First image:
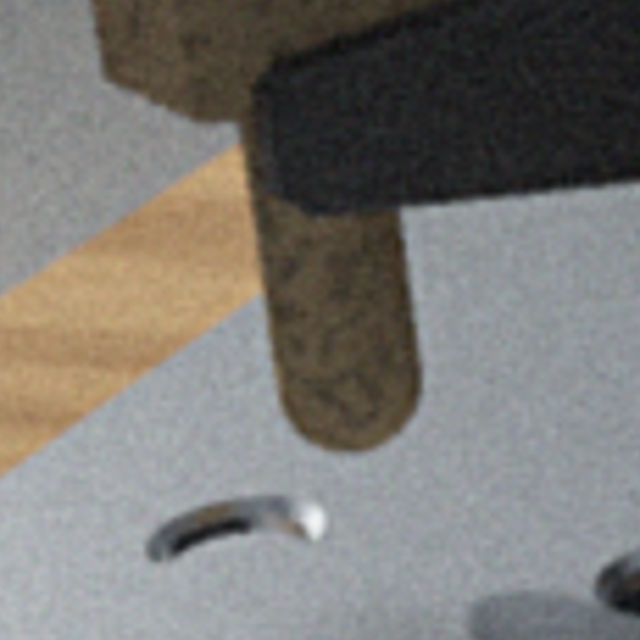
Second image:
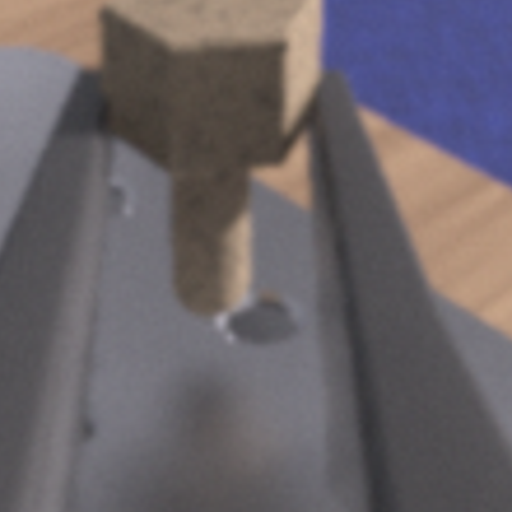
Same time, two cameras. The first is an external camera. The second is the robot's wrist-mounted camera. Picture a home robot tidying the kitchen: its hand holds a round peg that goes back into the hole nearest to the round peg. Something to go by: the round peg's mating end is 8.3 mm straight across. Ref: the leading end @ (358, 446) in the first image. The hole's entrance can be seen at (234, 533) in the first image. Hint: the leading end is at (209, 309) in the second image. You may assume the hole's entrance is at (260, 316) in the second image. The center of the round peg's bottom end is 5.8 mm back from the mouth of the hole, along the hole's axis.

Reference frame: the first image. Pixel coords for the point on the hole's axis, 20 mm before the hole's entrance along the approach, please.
(186, 213)
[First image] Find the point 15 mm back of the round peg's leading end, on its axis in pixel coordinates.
(324, 202)
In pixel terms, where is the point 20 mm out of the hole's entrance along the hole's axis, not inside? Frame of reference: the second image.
(266, 170)
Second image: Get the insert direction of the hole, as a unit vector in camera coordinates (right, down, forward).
[0.01, 0.92, 0.40]
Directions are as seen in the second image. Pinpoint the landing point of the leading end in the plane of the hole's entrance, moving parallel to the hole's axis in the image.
(208, 349)
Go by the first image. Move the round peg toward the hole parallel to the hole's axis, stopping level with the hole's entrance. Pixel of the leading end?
(371, 538)
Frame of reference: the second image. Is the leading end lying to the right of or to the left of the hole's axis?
left
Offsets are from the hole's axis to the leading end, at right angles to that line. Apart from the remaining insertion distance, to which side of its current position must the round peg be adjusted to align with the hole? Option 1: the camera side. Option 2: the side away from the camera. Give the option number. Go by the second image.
2
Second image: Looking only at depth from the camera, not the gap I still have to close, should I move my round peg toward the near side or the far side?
Toward the far side.
